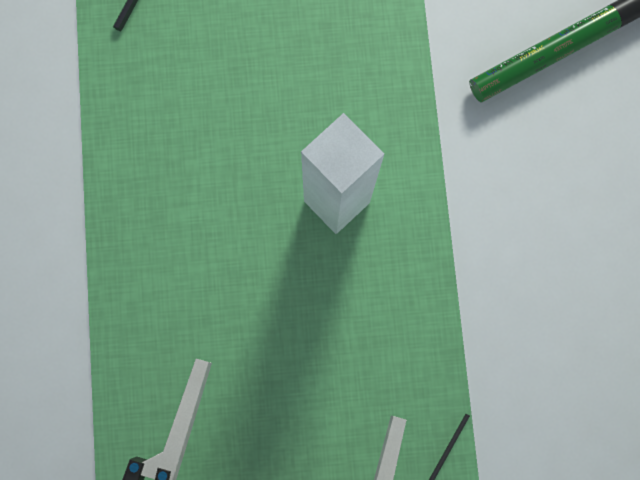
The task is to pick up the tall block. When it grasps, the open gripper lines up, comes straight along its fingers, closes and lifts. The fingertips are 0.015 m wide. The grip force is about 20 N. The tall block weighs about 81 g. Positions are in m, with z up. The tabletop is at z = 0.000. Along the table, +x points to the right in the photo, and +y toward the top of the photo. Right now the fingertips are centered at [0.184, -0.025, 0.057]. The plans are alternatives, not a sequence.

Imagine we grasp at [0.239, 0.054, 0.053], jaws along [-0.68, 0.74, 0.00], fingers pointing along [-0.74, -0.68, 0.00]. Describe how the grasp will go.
A finger hits the tall block on the way in.

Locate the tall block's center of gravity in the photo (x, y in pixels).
[339, 180]

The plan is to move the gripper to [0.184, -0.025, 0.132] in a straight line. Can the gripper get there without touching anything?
Yes.

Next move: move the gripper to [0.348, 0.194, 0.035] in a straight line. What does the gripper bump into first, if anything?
The tall block

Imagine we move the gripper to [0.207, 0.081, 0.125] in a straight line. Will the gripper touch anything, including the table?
No.
